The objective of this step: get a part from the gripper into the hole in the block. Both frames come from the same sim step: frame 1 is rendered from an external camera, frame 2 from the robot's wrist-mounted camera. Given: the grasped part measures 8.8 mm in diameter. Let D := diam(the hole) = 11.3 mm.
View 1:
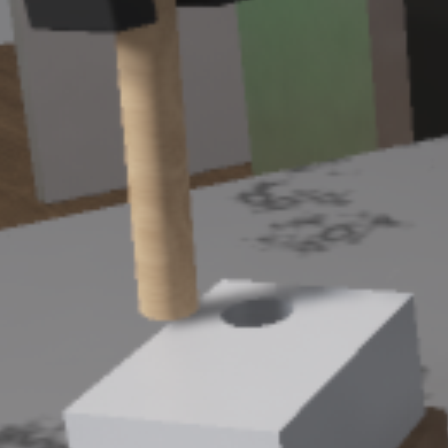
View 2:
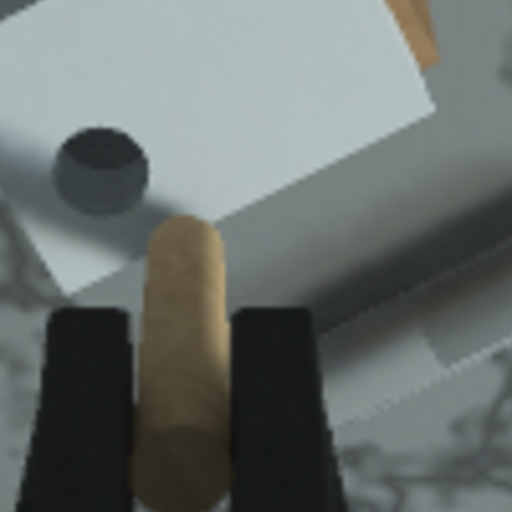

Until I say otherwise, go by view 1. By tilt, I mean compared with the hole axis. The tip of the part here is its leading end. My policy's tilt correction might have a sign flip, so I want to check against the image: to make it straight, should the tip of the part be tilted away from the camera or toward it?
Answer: The tip should be tilted toward the camera.

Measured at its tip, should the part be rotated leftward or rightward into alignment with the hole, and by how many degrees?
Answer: Rightward, 4°

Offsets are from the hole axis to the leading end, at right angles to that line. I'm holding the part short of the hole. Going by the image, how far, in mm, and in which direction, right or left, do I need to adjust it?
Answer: 13.1 mm, right
